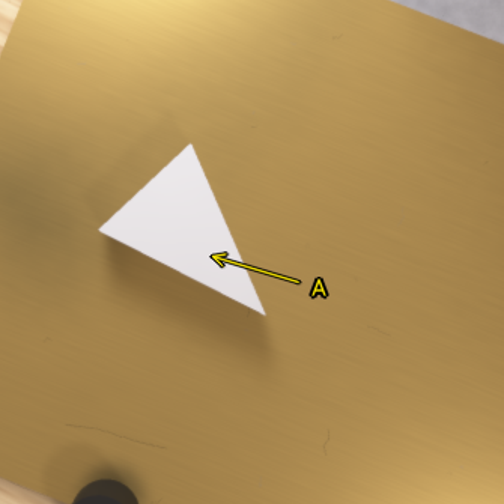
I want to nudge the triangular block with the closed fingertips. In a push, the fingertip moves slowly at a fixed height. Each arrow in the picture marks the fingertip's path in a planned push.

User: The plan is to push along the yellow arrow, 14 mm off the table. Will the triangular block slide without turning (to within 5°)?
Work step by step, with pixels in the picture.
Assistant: The push goes from (298, 282) to (212, 256).
In the picture, it goes mostly left.
The center of mass is at (185, 229).
The push's line passes below the center of mass.
Pushing left, below the center of mass, turns it clockwise.
Answer: No.
